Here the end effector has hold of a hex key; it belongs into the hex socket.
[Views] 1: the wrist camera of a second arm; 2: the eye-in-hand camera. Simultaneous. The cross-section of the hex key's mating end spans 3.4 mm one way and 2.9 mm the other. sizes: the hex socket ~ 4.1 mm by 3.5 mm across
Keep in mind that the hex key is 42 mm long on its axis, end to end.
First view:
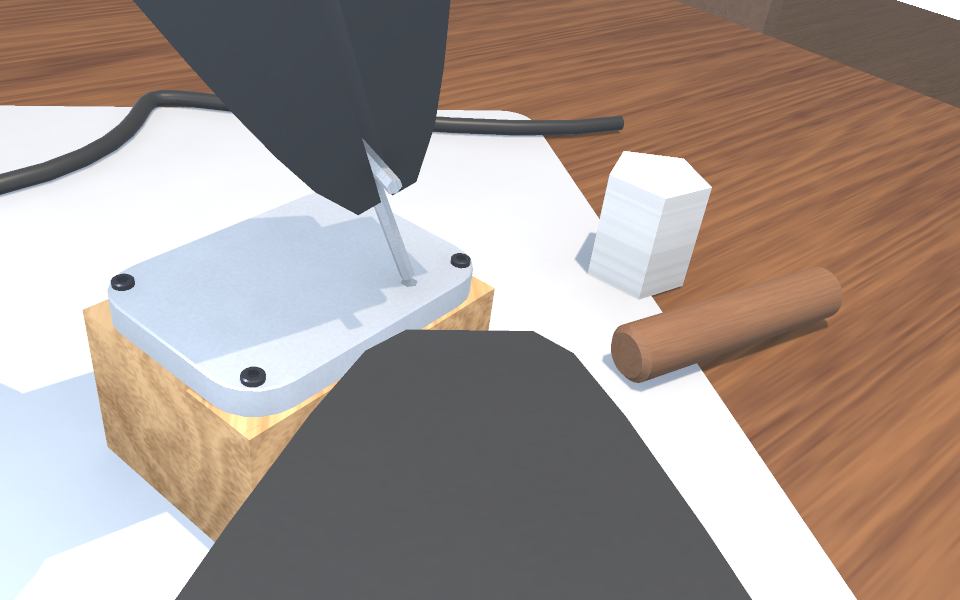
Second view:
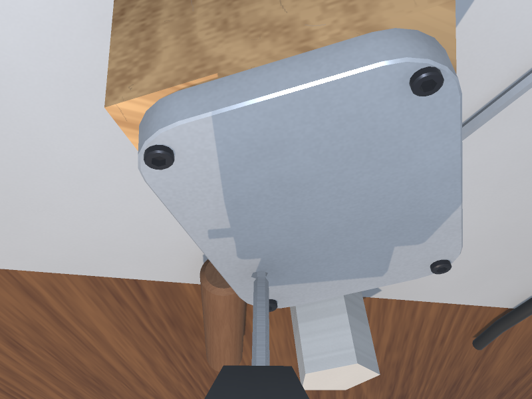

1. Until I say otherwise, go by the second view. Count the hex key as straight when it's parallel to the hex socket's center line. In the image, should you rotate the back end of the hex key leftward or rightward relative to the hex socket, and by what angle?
Rightward, 4°
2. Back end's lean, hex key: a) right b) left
b
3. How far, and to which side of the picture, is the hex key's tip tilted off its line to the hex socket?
4° to the right
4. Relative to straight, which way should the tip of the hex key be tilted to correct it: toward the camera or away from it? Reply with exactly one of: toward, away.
toward
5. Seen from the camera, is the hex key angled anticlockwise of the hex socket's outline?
No
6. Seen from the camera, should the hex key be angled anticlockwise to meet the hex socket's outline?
Yes
